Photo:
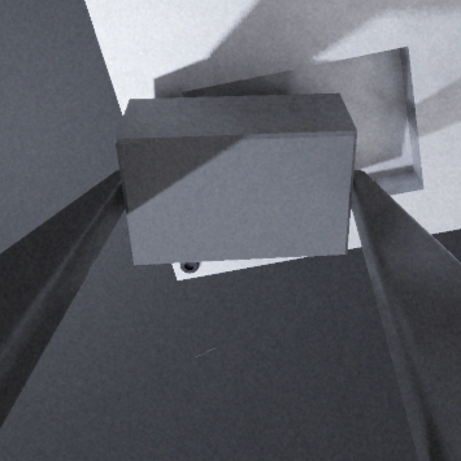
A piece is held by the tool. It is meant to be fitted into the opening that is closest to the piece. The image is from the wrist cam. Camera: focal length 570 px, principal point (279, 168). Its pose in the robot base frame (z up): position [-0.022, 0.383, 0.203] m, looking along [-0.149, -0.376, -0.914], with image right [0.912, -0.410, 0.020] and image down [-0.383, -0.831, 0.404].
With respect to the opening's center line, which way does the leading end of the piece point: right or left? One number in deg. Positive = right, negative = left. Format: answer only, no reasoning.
-4
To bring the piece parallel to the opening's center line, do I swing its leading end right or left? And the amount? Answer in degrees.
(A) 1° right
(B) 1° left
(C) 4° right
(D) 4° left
C
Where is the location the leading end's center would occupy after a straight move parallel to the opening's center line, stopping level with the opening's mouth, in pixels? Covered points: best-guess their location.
(238, 148)
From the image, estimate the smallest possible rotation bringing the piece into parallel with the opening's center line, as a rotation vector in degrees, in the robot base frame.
[-7, -1, 0]
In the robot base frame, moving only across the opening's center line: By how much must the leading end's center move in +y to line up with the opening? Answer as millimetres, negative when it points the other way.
-6.6
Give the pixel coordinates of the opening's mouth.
(307, 142)
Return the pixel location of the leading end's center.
(237, 154)
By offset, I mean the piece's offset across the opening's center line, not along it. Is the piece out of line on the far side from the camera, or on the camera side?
On the far side from the camera, 1.2 mm.
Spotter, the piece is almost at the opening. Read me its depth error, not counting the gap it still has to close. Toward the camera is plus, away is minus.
-1.2 mm
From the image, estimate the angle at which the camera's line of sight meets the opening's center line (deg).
22
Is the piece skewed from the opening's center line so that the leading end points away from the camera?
no
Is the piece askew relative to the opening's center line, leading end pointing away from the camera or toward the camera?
toward
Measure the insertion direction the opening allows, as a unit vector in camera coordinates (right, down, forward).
[-0.02, -0.40, 0.91]
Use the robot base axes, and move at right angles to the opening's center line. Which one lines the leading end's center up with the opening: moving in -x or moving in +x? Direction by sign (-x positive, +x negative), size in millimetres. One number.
-18.6
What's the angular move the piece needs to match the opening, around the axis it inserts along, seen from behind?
11 degrees counterclockwise
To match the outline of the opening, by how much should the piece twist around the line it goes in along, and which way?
Anticlockwise, 11°.
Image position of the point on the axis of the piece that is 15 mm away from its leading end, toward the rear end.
(239, 182)
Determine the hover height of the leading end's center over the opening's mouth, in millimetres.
4.5
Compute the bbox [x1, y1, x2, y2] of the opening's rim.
[181, 46, 424, 227]
